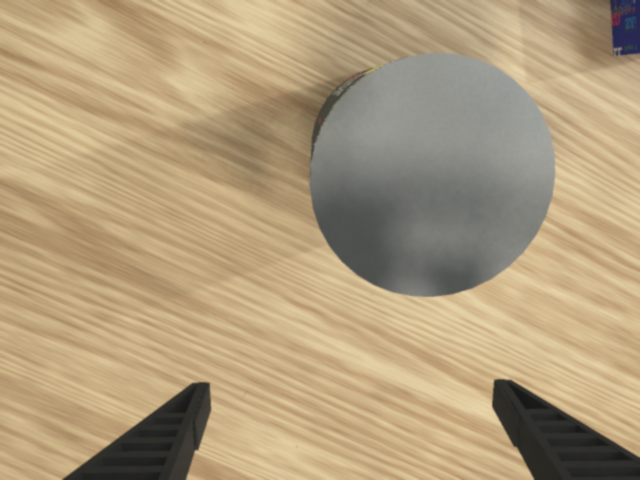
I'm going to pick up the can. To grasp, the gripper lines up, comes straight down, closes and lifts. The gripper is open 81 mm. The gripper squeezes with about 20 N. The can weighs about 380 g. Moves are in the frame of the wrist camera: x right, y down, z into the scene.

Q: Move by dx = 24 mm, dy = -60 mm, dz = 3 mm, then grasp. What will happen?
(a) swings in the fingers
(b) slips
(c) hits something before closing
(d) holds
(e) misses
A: e

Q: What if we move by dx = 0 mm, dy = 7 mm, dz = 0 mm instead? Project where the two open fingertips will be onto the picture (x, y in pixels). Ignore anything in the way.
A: (210, 420) and (492, 417)
